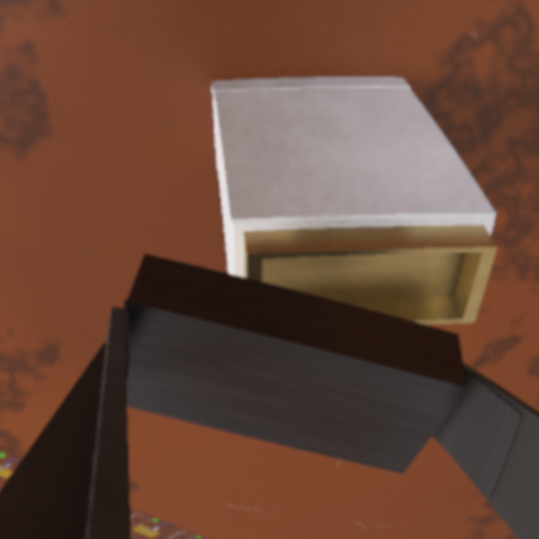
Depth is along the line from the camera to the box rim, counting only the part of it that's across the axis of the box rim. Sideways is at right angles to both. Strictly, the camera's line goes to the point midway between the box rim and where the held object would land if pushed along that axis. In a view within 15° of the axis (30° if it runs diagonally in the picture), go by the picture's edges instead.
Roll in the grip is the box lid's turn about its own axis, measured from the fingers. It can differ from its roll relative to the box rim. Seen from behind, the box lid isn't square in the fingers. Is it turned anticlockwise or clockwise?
anticlockwise
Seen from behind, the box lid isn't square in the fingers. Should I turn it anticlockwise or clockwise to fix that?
clockwise
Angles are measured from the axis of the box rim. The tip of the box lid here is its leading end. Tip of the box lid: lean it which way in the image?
Left
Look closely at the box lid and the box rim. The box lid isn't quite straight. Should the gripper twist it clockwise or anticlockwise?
anticlockwise
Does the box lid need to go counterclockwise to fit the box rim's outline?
Yes
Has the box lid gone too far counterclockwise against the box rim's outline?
No
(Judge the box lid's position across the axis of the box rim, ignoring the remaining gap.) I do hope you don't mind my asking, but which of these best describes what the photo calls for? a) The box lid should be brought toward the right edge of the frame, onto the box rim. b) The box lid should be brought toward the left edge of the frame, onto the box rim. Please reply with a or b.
a
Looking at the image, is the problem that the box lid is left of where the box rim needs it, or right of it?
It's left of it.
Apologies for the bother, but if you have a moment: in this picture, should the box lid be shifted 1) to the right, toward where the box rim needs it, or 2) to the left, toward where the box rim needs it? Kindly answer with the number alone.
1
